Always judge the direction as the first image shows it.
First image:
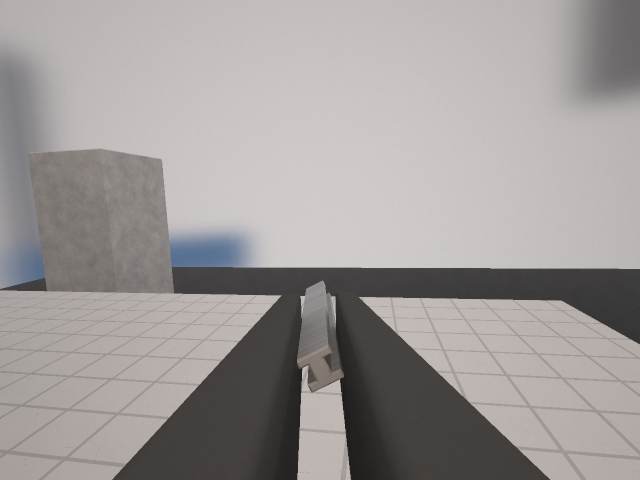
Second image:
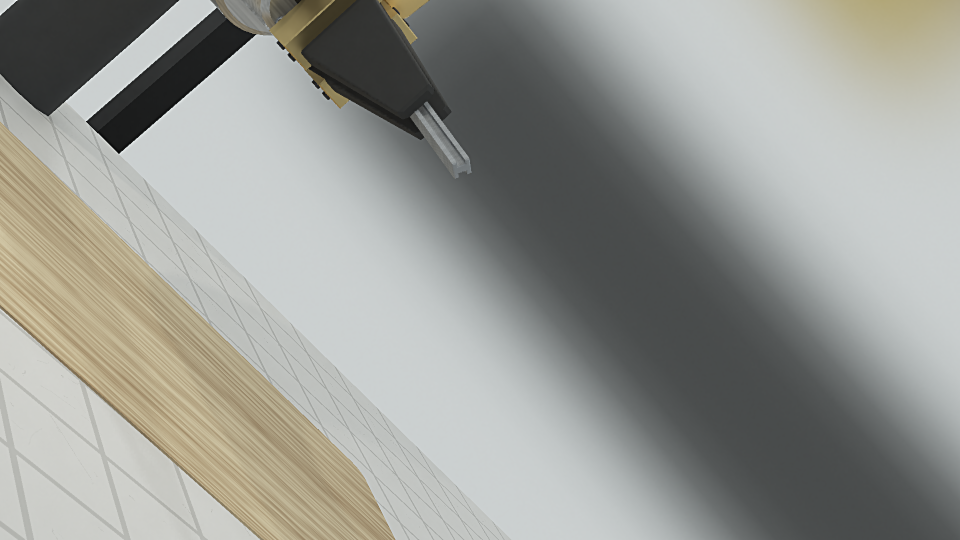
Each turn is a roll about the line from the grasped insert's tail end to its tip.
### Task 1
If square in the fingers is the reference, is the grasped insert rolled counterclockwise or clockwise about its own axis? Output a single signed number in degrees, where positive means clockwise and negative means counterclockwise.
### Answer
-25
